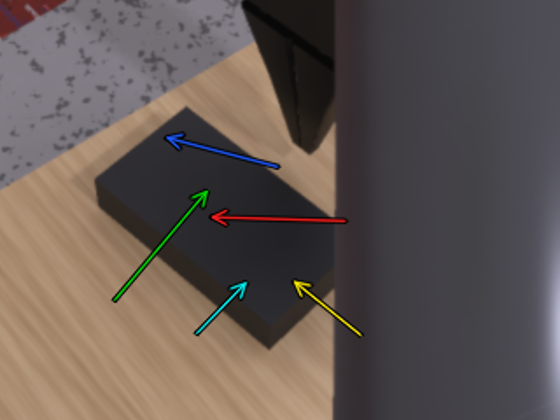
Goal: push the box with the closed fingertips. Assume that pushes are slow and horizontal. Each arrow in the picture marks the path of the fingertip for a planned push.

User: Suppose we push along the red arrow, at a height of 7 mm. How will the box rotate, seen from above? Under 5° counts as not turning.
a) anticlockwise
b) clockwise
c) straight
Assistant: c
